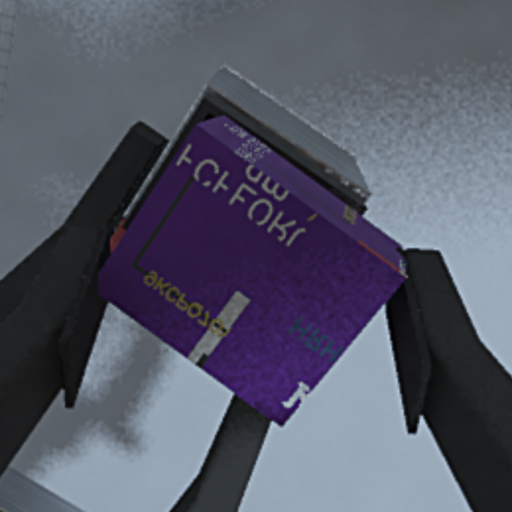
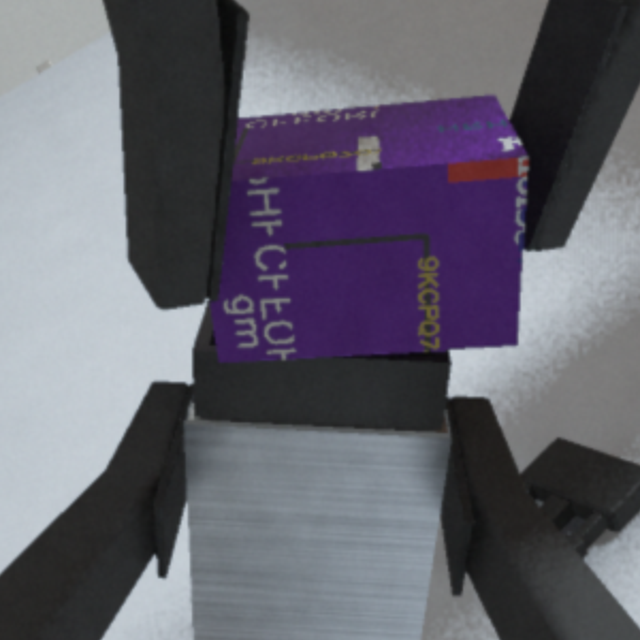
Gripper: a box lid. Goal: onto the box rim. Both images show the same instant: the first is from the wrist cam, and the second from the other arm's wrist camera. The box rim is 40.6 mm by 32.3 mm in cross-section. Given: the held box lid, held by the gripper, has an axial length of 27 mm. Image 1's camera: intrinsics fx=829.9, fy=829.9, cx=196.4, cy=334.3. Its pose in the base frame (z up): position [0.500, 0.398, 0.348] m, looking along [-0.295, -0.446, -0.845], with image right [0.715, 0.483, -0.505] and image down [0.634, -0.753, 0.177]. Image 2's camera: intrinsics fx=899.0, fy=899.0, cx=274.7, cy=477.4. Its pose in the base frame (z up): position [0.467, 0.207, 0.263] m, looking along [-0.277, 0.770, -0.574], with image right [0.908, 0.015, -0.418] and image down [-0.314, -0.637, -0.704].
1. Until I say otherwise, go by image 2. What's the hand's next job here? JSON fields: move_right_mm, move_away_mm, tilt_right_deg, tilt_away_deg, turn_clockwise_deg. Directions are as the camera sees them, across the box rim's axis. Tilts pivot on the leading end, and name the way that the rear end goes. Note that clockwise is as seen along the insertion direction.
{"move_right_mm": -6.9, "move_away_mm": 2.6, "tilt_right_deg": 7, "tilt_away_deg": 1, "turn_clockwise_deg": -1}
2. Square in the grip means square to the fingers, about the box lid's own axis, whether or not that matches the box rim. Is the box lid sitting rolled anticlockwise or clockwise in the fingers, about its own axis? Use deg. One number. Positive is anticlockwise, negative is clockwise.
-31
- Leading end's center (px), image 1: (261, 251)
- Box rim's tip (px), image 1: (242, 218)
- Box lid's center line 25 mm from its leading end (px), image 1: (242, 279)
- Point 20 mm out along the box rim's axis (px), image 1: (237, 243)
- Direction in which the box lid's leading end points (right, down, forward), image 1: [0.21, -0.30, 0.93]
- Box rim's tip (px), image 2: (323, 314)
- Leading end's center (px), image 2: (365, 305)
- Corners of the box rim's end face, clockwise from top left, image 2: (216, 273), (435, 283), (452, 363), (191, 350)
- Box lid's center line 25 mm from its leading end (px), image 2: (357, 150)
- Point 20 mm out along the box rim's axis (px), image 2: (329, 196)
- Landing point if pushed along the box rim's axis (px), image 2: (363, 322)
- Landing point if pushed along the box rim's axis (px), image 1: (261, 247)
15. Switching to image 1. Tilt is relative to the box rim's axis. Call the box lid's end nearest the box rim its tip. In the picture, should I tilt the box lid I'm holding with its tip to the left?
Yes
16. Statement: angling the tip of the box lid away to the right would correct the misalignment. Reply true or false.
false
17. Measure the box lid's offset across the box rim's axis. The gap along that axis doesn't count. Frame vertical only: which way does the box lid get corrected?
Toward the top
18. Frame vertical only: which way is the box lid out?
Toward the bottom
